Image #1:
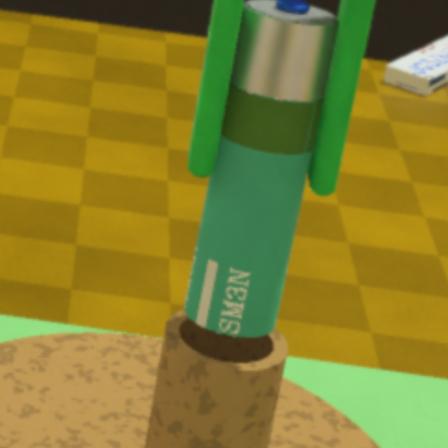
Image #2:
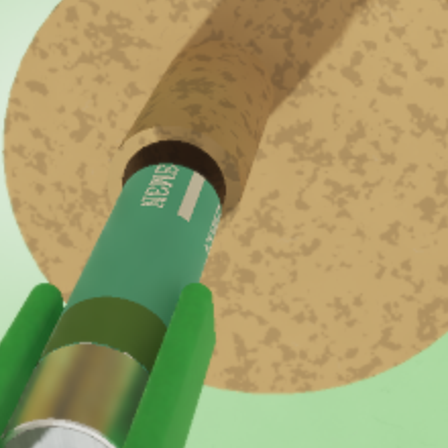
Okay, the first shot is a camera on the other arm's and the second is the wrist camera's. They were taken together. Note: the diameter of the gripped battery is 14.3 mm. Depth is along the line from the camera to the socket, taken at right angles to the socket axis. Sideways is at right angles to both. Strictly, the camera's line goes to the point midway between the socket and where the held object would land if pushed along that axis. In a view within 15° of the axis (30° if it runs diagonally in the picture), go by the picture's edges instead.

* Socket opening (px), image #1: [226, 337]
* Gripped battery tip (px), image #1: [228, 319]
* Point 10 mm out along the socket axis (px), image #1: [236, 281]
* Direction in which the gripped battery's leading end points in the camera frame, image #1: [-0.14, 0.95, 0.28]
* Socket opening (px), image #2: [174, 187]
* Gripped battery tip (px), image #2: [171, 205]
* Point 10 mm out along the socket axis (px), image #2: [158, 220]
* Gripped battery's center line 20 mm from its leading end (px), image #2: [135, 293]
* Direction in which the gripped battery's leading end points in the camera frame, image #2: [0.02, -0.42, 0.91]
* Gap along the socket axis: 2.4 mm
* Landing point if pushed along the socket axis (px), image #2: [174, 198]
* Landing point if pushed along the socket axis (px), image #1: [226, 332]
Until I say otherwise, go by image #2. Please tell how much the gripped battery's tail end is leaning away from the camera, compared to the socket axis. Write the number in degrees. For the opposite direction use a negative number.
6
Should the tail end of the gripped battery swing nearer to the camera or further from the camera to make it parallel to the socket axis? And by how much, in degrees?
6° nearer
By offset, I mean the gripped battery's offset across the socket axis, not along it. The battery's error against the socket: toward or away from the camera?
Away
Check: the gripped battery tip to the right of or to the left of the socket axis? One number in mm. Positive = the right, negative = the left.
0.7
